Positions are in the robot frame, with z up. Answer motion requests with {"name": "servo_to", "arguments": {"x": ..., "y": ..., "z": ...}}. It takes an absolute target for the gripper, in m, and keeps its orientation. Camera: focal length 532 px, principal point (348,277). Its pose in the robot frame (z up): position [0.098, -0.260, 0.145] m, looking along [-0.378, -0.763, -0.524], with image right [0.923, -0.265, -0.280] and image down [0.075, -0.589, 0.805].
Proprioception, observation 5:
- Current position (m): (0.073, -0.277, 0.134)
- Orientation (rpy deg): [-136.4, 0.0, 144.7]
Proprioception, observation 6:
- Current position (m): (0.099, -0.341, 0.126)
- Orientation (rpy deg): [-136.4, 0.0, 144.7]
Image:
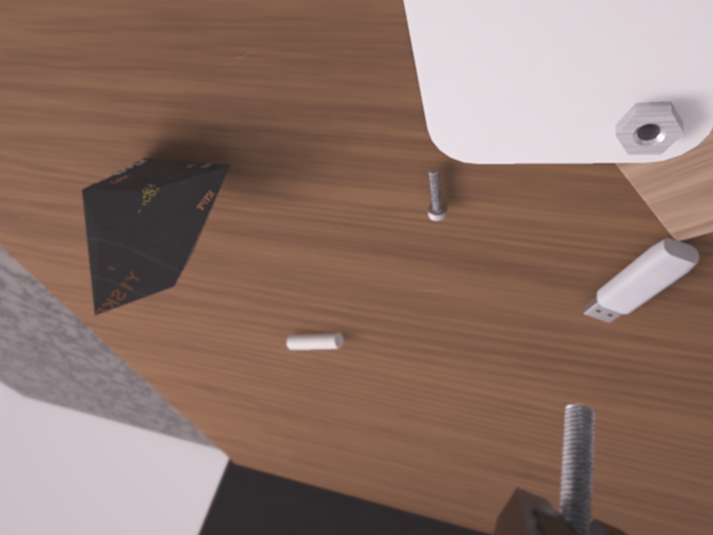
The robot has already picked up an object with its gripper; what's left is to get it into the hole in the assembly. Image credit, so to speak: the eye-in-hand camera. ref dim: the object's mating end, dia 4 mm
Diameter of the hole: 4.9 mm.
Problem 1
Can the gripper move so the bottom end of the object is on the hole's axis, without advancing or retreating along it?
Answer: {"name": "servo_to", "arguments": {"x": 0.111, "y": -0.356, "z": 0.126}}

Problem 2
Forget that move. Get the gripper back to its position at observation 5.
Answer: {"name": "servo_to", "arguments": {"x": 0.073, "y": -0.277, "z": 0.134}}
